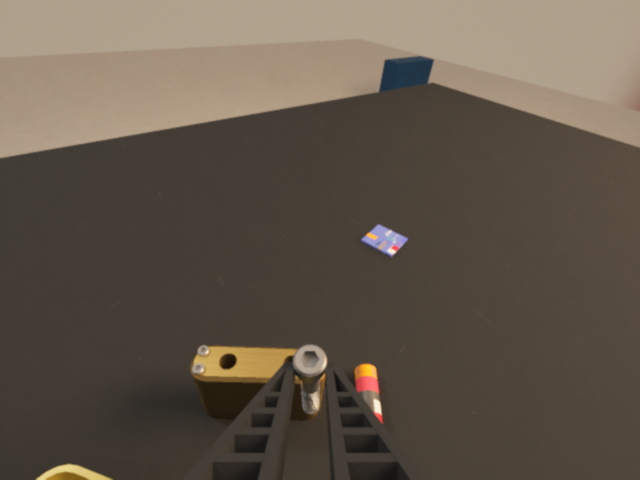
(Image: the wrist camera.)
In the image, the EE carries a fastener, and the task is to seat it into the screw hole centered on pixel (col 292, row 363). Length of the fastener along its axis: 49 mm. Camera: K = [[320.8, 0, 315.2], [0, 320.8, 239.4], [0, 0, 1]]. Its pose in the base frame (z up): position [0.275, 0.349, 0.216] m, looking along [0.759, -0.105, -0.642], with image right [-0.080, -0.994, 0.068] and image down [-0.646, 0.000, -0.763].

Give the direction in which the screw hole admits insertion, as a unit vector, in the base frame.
[0.00, 0.00, -1.00]
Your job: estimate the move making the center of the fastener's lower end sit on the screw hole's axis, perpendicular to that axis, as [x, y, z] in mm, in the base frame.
[26.0, 8.1, 0.0]
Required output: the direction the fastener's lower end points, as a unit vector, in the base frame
[0.07, -0.07, -0.99]
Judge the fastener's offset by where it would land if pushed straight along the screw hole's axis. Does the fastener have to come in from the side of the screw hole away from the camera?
No
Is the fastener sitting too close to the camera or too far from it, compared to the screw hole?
Too close
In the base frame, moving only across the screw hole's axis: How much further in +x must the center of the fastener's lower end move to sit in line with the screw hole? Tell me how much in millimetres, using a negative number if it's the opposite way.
26.0
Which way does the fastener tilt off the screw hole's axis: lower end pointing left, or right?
Right
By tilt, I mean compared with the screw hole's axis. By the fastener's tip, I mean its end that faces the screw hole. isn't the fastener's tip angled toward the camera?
no
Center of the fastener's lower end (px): (311, 405)
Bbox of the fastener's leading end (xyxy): [302, 397, 319, 414]
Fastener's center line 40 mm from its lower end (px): (310, 369)
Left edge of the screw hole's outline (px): (283, 362)
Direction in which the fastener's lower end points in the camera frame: [0.00, 0.71, 0.70]
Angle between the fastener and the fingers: 45°
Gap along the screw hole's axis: 7.7 mm
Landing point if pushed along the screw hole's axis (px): (310, 412)
